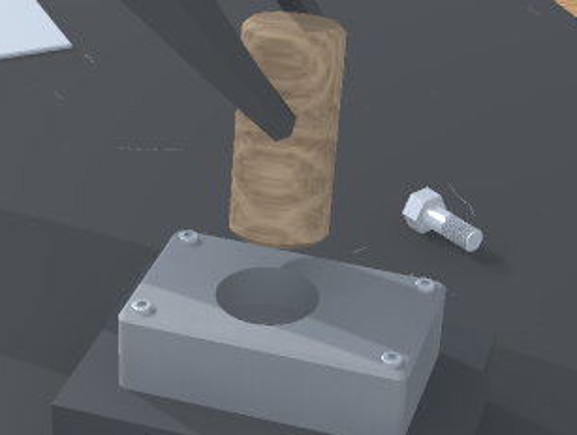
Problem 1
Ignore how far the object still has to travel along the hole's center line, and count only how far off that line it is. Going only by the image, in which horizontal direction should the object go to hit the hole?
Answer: Leftward
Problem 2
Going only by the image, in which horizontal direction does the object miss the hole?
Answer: Rightward
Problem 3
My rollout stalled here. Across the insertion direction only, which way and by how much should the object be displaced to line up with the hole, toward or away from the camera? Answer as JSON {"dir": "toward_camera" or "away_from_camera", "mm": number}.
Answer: {"dir": "toward_camera", "mm": 14.9}
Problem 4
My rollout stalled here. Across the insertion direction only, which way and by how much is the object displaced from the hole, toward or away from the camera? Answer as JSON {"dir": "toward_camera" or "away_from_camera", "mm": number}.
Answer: {"dir": "away_from_camera", "mm": 14.9}
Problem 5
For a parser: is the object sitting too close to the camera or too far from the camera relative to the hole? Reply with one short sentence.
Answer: It is too far from the camera.
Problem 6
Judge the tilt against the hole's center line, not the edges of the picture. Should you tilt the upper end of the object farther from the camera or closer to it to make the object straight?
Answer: closer
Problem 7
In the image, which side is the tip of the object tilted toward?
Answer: Left
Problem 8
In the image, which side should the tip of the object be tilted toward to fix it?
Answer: Right
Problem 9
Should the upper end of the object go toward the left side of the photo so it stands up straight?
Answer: Yes
